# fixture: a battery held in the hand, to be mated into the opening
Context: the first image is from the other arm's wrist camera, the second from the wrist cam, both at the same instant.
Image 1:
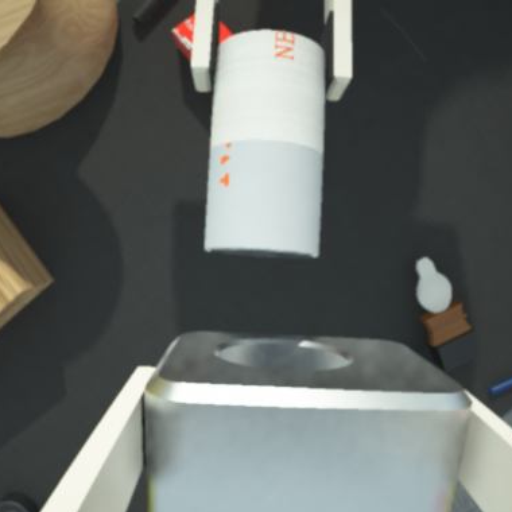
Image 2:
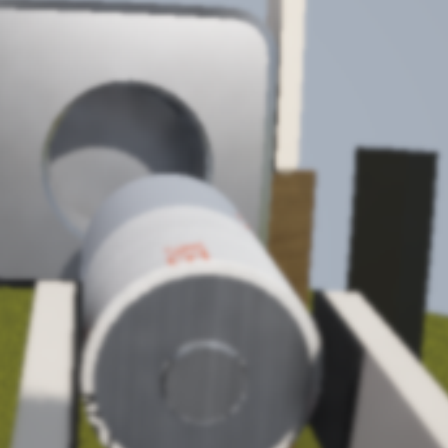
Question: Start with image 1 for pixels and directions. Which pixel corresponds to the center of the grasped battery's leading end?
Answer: (261, 254)
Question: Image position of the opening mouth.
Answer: (283, 352)
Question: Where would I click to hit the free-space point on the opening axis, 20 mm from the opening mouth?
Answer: (288, 258)
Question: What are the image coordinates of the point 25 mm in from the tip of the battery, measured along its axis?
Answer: (266, 148)
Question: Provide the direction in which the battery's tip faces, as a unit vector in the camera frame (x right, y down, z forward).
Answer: [-0.05, 0.99, 0.16]
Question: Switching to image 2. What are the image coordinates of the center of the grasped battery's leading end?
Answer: (166, 256)
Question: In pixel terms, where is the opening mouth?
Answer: (127, 166)
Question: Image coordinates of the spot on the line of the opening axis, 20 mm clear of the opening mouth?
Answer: (135, 177)
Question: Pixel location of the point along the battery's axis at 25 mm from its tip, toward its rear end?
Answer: (181, 307)
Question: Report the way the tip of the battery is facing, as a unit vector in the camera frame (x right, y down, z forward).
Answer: [0.02, -0.26, 0.97]
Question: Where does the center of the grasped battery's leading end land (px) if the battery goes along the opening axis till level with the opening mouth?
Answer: (154, 236)
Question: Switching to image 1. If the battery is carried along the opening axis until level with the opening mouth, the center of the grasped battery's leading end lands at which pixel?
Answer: (257, 340)
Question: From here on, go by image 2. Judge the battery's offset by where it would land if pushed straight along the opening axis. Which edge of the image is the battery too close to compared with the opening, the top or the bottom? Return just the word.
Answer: bottom
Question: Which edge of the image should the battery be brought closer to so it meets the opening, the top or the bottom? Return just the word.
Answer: top
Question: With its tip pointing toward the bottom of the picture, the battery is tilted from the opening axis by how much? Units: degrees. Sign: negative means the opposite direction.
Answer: -5
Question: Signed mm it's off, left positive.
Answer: -4.8 mm
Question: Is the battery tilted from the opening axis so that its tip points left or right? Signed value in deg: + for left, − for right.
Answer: -1
